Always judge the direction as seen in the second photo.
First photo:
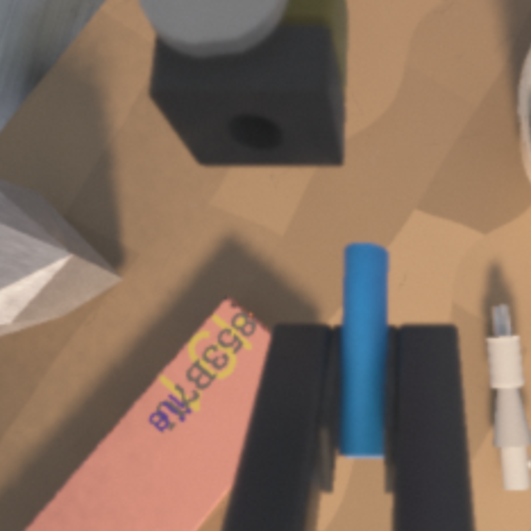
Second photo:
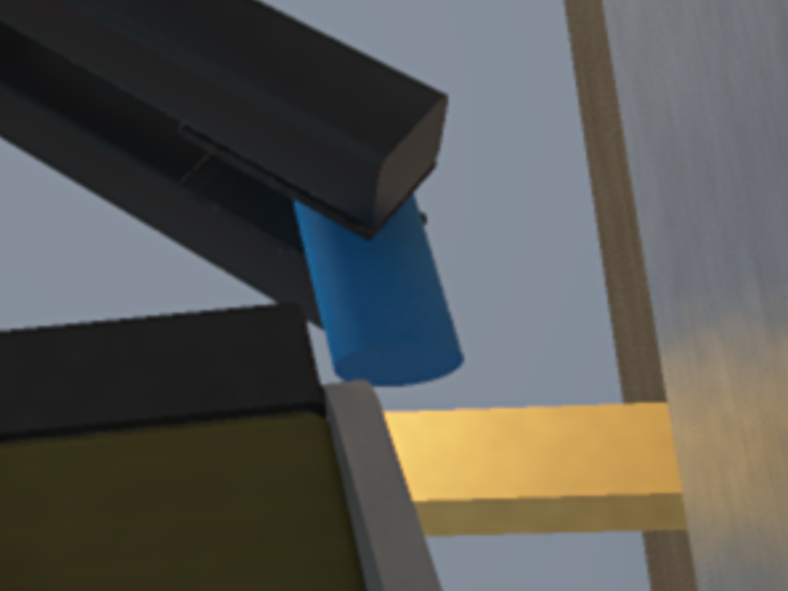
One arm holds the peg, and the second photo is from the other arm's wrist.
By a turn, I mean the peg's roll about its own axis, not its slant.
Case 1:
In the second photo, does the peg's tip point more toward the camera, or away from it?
Toward
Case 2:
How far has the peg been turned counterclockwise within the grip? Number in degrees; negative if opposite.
-6
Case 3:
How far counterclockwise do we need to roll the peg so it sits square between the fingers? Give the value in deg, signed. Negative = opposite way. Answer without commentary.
6
